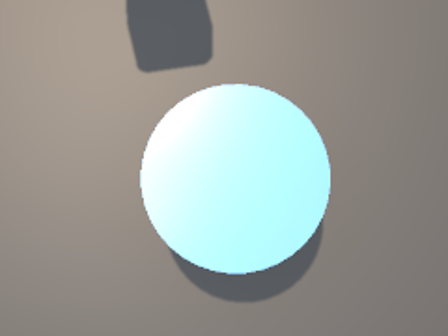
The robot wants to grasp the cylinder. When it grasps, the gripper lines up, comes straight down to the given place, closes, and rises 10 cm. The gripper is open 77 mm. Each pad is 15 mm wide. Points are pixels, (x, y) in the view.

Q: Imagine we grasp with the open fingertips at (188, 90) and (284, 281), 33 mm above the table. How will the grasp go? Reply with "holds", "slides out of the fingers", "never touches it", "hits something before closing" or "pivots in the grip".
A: holds
